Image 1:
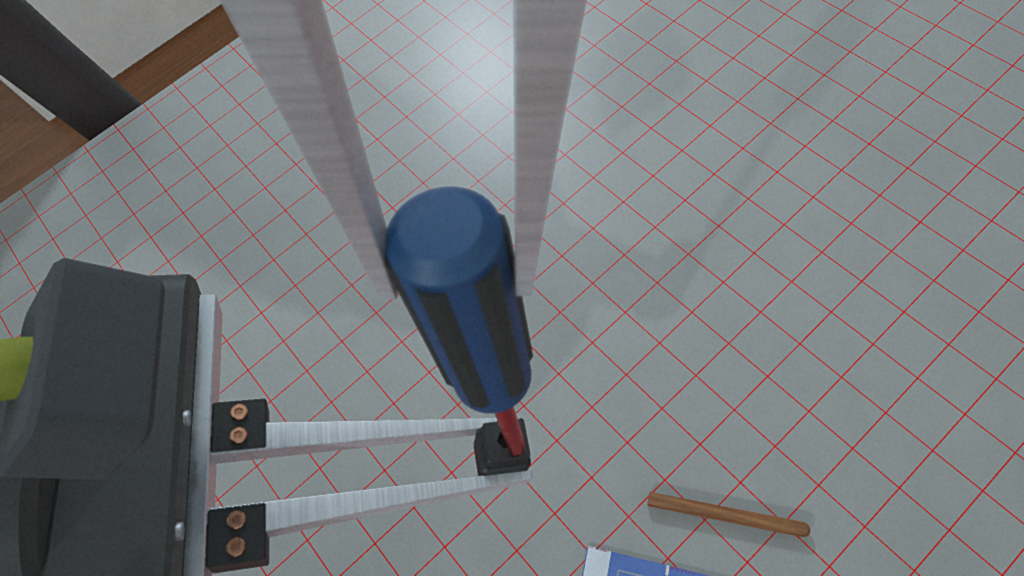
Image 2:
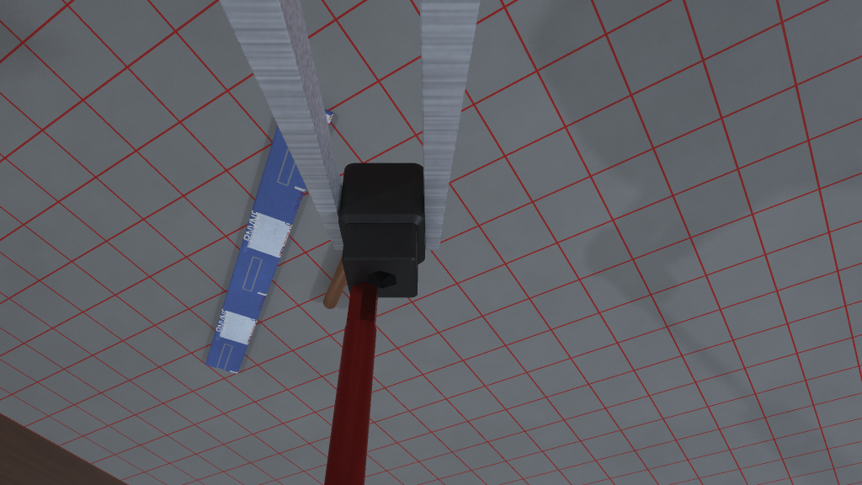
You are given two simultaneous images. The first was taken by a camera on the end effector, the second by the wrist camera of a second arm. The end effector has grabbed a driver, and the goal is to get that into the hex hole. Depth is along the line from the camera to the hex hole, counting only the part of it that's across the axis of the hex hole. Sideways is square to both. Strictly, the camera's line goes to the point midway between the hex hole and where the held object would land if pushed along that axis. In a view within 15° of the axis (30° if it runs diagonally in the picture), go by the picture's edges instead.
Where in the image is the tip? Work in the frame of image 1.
(517, 447)
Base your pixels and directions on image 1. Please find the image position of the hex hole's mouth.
(506, 439)
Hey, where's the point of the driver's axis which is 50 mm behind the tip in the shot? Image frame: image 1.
(500, 398)
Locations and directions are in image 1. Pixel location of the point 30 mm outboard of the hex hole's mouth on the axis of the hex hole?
(517, 409)
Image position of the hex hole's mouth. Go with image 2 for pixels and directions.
(381, 279)
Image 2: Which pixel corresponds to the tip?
(364, 290)
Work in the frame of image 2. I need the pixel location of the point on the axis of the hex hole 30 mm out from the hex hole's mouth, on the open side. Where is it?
(371, 434)
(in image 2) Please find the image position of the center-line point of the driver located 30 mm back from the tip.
(350, 427)
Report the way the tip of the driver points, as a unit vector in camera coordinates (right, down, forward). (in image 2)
[-0.01, -0.67, 0.74]
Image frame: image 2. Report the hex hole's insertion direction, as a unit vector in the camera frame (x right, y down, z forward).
[0.00, -0.82, 0.58]
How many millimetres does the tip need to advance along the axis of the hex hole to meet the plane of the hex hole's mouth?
0.7 mm
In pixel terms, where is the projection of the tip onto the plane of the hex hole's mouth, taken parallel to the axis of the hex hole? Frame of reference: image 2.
(365, 287)
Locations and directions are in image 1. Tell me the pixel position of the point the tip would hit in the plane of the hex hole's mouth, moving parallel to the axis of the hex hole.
(516, 448)
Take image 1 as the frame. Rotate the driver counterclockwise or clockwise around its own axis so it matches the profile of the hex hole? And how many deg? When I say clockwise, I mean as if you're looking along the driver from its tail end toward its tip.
counterclockwise, 1 degree
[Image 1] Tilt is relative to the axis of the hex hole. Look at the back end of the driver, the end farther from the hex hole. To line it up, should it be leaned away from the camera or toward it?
Away
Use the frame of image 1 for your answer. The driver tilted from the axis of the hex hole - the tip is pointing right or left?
right
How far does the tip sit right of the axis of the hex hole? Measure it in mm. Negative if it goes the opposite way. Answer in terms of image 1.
4.4
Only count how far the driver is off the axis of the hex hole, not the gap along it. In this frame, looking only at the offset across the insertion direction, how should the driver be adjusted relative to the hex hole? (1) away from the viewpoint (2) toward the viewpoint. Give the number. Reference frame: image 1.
1
